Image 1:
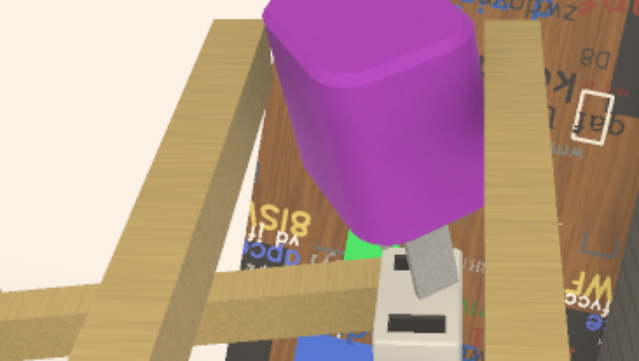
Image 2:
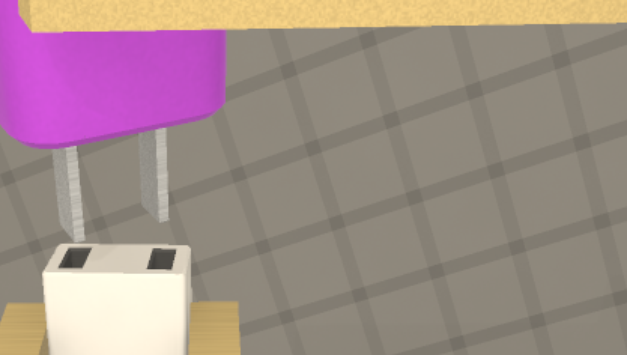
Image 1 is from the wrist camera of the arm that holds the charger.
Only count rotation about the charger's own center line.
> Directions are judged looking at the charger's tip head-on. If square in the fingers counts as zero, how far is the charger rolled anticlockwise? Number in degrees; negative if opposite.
-29.5

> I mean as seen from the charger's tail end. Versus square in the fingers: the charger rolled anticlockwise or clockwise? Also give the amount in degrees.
anticlockwise, 29.5 degrees
